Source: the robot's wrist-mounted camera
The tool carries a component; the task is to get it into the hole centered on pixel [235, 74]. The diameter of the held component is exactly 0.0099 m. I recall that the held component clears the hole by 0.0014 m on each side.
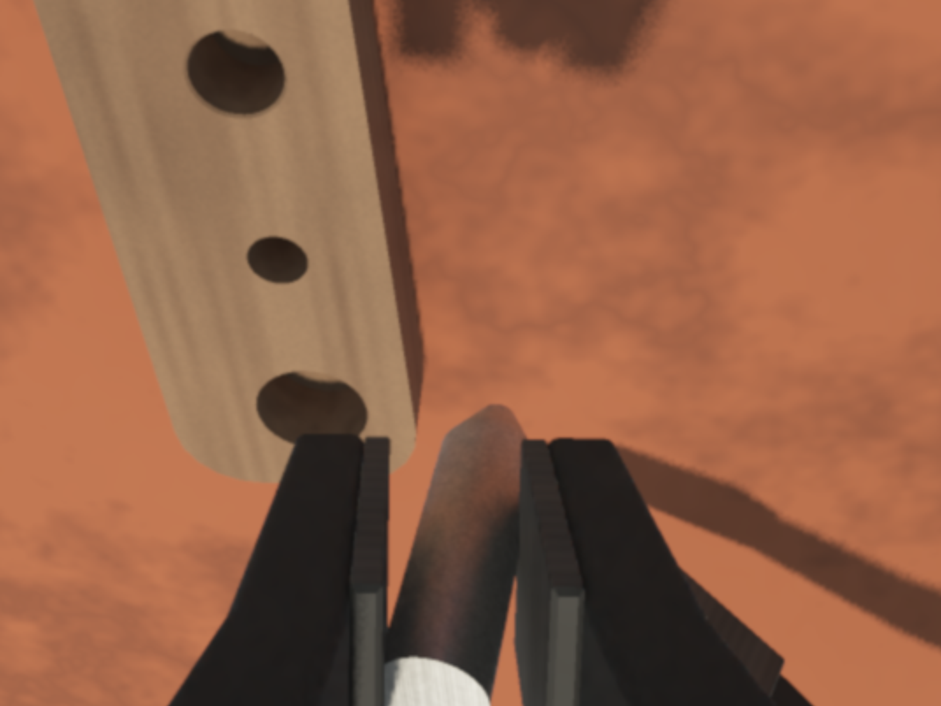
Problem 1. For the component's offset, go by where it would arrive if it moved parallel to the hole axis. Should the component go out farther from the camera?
No
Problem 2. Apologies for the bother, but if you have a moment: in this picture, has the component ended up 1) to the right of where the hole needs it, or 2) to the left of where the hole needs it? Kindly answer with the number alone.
1
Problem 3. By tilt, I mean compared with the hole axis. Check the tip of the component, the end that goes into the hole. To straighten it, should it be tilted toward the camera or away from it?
Toward the camera
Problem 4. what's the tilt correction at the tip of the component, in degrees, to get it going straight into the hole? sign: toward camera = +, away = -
+2°
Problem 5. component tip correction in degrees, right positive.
-8
